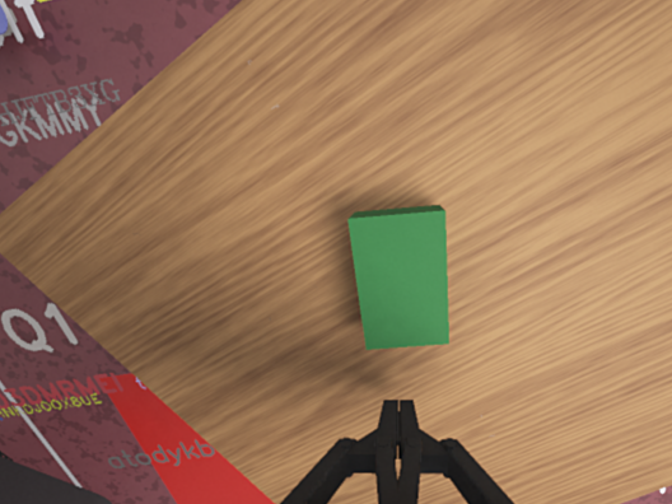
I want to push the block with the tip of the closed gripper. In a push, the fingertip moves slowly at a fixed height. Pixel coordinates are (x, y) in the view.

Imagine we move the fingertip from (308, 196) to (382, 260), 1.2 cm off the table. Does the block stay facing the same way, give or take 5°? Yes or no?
No
